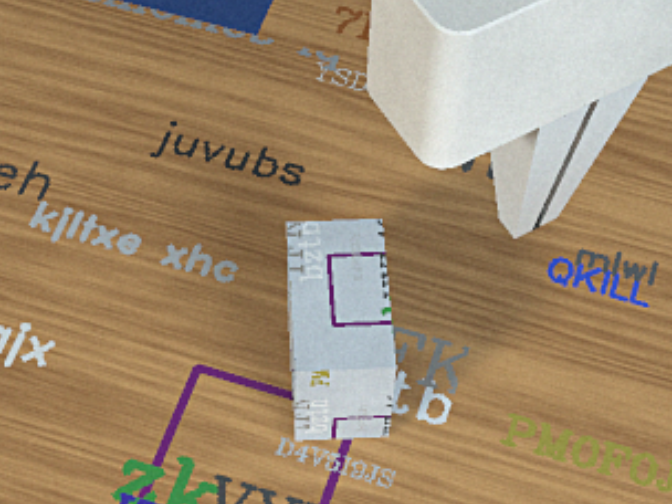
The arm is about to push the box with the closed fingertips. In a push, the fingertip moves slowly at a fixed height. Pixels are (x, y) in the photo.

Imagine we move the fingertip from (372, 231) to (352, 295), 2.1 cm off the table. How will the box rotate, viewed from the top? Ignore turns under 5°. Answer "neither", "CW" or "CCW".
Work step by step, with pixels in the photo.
In the photo, it goes mostly down.
The center of mass is at (338, 330). Projected to the push's height, it's at (337, 339).
The push's line passes through the center of mass.
Pushing down, through the center of mass, slides it with almost no turn.
Answer: neither
